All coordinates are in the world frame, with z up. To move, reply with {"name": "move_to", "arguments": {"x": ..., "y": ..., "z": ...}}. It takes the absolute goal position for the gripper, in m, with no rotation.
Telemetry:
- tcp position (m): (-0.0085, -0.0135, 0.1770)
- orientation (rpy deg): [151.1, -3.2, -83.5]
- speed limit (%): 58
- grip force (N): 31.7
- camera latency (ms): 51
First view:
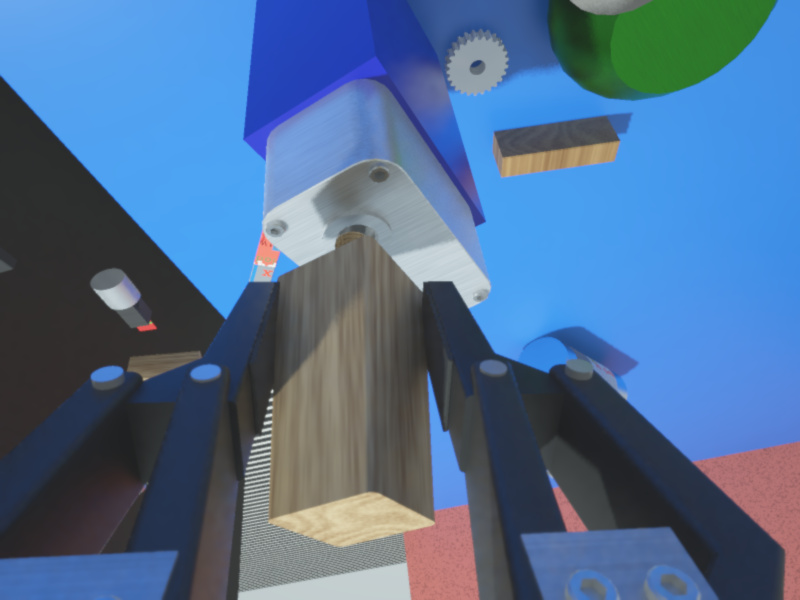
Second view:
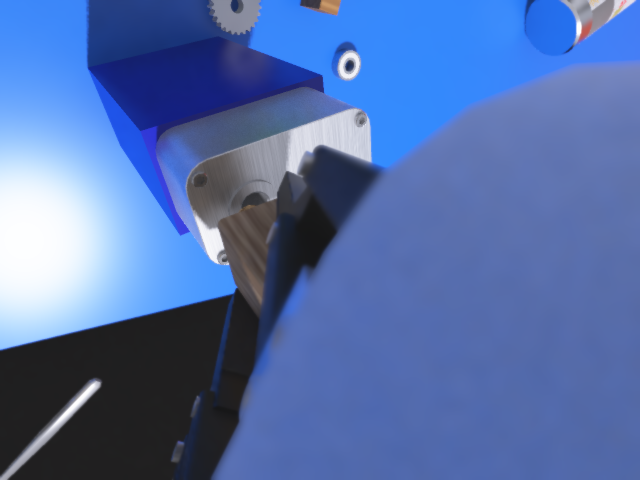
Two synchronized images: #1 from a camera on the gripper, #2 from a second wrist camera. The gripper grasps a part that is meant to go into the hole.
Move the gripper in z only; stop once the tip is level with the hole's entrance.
{"name": "move_to", "arguments": {"x": -0.0085, "y": -0.0135, "z": 0.1705}}
